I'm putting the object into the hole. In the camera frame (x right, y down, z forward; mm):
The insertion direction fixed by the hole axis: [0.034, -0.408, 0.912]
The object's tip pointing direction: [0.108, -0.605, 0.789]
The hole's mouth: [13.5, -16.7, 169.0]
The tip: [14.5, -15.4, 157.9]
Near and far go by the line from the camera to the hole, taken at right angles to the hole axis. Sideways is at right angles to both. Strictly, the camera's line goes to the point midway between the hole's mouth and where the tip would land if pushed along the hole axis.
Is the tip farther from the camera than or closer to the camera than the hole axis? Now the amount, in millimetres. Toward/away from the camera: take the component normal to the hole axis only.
3.1 mm closer

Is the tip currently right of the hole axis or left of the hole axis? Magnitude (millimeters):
1.9 mm right

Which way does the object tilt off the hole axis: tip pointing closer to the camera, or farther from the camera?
Closer

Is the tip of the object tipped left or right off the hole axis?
Right
